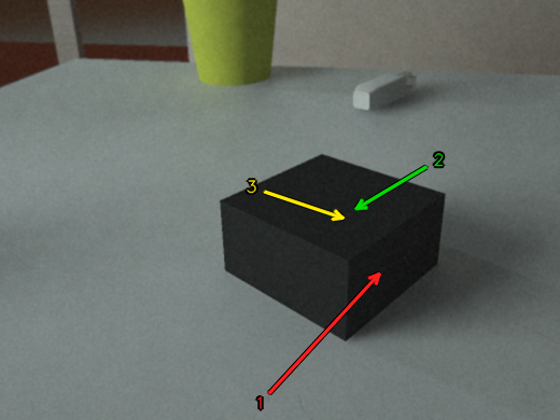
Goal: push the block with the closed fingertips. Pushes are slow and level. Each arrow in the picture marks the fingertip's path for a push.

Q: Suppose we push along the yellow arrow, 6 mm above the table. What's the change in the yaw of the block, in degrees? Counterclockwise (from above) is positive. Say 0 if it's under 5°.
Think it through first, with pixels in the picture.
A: The push goes from (265, 191) to (342, 217).
In the picture, it goes mostly right.
The center of mass is at (331, 233). Projected to the push's height, it's at (331, 249).
The push's line passes above the center of mass.
Pushing right, above the center of mass, turns it clockwise.
Answer: -26
